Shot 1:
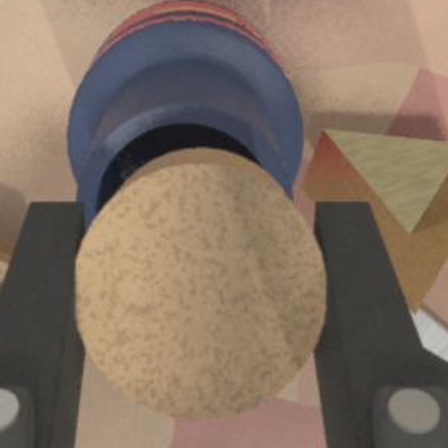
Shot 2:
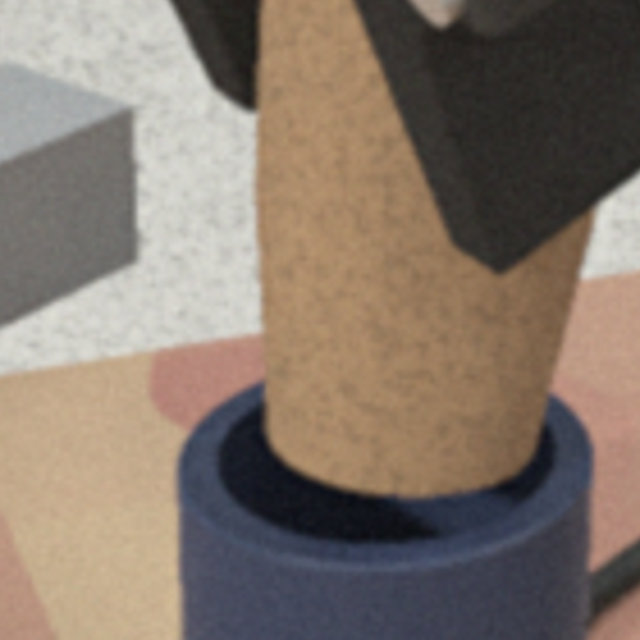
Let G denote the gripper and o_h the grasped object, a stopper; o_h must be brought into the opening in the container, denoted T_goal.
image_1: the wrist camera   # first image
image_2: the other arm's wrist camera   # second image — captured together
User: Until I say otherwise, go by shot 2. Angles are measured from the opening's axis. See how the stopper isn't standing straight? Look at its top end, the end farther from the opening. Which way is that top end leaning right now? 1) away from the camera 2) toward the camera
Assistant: 1
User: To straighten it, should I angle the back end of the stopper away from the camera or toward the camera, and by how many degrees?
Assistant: Toward the camera, 4.8 degrees
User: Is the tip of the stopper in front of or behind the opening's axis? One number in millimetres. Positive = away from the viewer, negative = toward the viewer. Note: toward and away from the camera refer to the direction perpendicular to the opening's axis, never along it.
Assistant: -2
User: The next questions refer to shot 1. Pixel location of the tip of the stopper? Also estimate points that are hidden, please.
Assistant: (202,220)
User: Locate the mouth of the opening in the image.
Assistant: (184,211)
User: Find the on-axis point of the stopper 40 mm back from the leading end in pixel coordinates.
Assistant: (199,288)
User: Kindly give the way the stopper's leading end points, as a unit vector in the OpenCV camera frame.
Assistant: [0.02, 0.01, 1.00]
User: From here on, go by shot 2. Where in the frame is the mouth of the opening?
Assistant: (388,452)
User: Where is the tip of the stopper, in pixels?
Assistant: (402,434)
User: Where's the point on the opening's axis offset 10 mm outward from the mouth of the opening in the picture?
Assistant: (389,346)
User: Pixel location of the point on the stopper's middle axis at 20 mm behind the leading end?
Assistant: (426,207)
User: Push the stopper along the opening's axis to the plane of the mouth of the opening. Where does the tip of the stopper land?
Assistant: (402,467)
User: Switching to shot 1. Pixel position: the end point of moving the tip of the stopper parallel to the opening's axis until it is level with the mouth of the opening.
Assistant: (202,213)
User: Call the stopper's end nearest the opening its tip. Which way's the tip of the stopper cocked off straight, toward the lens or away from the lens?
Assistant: Away
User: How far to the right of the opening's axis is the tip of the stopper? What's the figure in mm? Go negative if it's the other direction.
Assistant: 3
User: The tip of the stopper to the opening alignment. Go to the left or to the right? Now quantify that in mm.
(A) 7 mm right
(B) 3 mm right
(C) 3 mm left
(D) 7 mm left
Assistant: C
